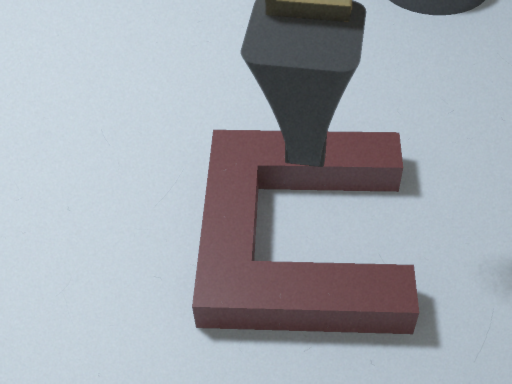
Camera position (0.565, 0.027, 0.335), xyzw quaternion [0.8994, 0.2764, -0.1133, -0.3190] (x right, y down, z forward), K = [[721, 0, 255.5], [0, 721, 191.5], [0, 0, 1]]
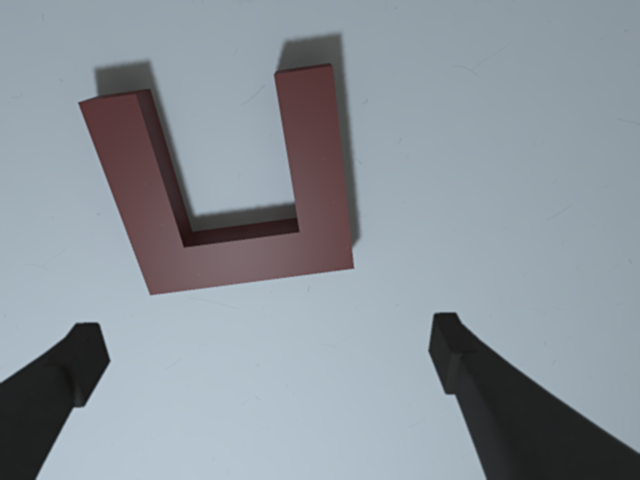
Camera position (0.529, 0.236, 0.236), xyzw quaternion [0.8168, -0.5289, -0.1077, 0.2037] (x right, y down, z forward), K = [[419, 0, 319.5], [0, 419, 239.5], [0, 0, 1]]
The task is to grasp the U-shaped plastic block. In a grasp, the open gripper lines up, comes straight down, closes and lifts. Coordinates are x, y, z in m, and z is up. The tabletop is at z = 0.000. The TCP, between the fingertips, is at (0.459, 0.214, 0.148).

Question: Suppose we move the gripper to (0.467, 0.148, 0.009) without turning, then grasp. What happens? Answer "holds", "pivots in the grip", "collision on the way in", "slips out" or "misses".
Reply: collision on the way in
